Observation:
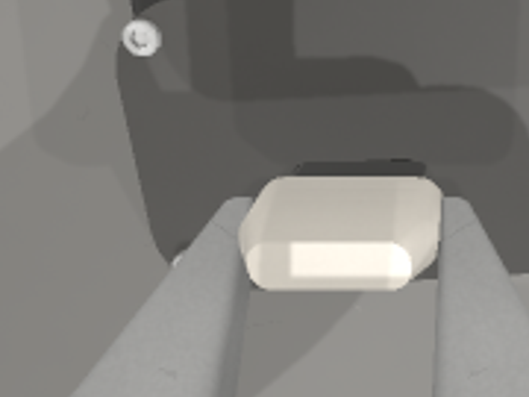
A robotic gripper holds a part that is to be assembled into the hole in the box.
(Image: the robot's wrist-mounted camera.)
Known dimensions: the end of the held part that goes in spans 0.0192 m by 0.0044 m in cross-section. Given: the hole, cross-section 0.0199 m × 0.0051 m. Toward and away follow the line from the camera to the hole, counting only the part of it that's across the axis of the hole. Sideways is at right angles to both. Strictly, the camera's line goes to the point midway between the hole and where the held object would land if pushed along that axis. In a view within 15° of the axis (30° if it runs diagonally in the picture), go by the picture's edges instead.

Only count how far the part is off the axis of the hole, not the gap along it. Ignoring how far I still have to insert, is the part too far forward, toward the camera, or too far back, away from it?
It's too far forward.
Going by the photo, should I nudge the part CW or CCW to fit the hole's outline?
Nudge it 2.8° CCW.
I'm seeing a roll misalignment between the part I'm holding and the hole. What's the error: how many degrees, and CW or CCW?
2.8° CW
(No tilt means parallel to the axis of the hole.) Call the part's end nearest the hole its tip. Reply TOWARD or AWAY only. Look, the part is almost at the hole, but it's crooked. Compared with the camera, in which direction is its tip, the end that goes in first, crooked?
TOWARD
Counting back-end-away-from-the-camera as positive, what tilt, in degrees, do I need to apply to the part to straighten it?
-4.7 degrees
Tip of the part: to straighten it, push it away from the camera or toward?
Away
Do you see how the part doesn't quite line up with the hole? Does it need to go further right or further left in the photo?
It needs to go further left.
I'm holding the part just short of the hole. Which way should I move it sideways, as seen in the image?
Left.
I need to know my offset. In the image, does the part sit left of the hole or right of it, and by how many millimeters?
Right of it, 1.3 mm
